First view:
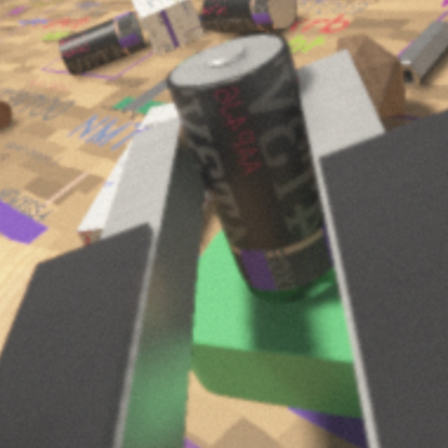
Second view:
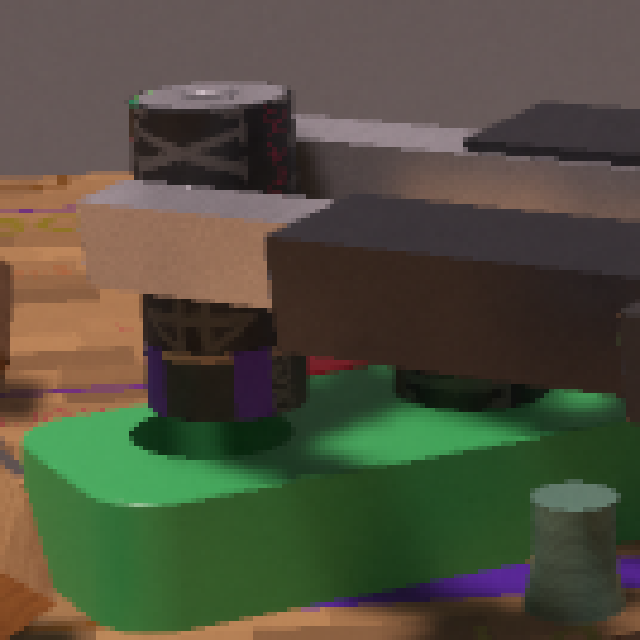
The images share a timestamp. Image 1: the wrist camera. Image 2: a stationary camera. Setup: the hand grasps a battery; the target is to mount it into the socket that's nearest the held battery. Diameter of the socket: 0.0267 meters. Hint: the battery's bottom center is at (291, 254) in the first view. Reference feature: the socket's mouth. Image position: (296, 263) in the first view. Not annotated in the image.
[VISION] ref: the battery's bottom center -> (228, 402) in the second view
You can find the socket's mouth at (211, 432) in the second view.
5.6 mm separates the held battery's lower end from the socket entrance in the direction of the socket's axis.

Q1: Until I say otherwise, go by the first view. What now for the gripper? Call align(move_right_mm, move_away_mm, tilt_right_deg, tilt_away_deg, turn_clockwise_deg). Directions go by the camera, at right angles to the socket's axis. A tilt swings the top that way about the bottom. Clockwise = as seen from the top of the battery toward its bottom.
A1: align(0.3, 3.6, -2, -3, 0)
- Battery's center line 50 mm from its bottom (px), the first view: (225, 59)
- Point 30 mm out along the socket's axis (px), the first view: (256, 163)
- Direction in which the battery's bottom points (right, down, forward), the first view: [0.28, 0.85, 0.45]
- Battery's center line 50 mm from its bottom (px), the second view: (210, 95)
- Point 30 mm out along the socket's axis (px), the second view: (205, 254)
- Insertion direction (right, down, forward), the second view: [0.02, 0.92, 0.38]
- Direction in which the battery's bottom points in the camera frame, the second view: [0.05, 0.95, 0.32]
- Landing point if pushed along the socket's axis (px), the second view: (230, 436)
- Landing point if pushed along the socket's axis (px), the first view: (298, 272)
